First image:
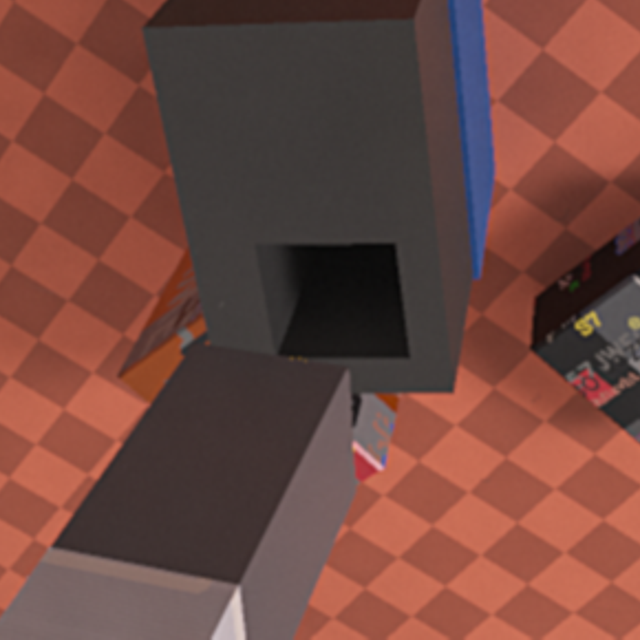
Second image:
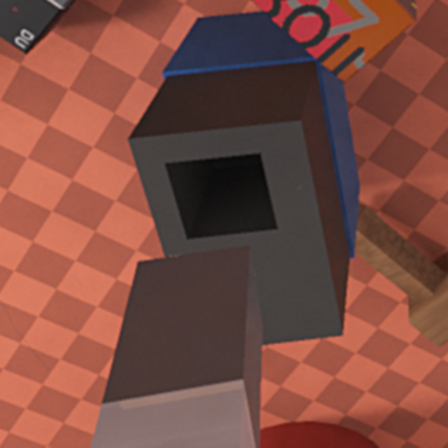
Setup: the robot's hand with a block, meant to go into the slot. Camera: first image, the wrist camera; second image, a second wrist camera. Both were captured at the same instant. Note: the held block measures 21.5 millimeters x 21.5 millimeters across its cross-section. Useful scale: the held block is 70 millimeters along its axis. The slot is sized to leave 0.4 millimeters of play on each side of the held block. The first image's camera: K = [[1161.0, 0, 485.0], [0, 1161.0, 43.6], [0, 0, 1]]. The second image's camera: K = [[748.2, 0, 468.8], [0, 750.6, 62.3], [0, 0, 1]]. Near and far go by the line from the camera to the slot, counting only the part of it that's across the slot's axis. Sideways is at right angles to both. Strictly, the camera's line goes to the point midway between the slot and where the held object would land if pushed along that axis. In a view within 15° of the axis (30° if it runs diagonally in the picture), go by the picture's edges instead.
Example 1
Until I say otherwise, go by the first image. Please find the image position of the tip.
(276, 418)
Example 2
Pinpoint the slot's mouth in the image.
(333, 302)
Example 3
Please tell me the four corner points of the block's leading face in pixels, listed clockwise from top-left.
(194, 341), (348, 366), (356, 491), (209, 465)
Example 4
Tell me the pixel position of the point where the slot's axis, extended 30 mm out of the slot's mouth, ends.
(288, 441)
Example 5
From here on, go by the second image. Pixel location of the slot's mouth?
(222, 197)
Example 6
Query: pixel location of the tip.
(202, 294)
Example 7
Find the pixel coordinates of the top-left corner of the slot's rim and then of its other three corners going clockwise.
(164, 163), (260, 152), (278, 229), (186, 239)
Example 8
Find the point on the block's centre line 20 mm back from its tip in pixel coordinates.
(193, 370)
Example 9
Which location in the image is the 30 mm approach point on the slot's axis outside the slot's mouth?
(191, 284)
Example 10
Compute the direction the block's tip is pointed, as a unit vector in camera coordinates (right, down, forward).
[-0.22, -0.42, 0.88]
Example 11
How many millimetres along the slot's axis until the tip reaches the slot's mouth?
29.3 mm
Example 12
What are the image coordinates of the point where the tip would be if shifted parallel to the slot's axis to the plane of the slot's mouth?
(231, 208)
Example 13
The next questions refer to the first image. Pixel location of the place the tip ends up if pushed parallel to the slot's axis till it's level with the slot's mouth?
(322, 284)
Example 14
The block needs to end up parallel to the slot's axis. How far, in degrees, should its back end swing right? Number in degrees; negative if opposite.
7.7
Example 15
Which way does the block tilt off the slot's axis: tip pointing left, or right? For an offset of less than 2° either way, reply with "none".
right
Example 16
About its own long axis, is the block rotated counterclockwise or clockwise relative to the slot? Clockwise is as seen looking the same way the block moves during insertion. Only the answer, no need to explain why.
clockwise
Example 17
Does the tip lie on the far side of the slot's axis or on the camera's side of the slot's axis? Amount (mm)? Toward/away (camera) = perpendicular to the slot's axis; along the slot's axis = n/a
2.6 mm to the camera's side
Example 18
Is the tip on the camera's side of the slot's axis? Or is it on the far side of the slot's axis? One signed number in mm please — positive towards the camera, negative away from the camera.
2.6
